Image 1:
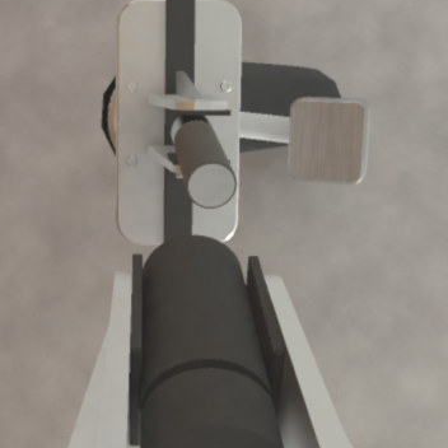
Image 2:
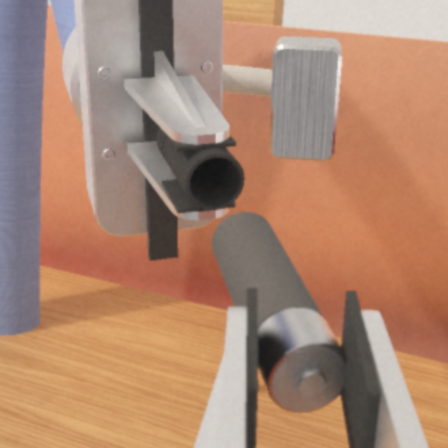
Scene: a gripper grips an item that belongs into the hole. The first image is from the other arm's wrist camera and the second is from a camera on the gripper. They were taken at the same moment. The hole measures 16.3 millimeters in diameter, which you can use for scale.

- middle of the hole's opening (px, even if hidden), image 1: (191, 277)
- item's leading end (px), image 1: (211, 185)
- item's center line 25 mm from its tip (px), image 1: (200, 155)
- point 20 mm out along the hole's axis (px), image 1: (185, 225)
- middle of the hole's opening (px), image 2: (215, 182)
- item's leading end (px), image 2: (242, 239)
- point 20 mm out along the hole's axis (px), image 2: (233, 206)
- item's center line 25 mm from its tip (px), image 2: (270, 298)
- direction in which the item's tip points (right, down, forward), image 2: [-0.21, -0.40, 0.89]
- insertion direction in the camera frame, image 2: [-0.28, -0.36, 0.89]
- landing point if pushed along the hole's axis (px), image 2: (182, 155)
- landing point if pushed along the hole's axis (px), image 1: (239, 322)

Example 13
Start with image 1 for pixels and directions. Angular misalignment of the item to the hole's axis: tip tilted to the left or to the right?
right

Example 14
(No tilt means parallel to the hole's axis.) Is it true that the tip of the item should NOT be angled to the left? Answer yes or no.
no

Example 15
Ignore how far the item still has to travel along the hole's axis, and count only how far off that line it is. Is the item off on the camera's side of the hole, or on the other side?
the other side

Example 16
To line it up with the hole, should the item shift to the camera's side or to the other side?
the camera's side

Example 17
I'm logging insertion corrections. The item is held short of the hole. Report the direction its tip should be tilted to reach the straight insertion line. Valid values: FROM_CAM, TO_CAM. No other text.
FROM_CAM

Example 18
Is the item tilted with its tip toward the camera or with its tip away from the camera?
It's tilted 4° with its tip toward the camera.

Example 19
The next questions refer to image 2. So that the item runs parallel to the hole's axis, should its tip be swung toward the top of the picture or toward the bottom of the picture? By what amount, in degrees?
2° down

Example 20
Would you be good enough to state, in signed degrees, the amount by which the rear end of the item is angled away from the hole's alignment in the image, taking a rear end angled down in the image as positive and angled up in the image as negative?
+2°
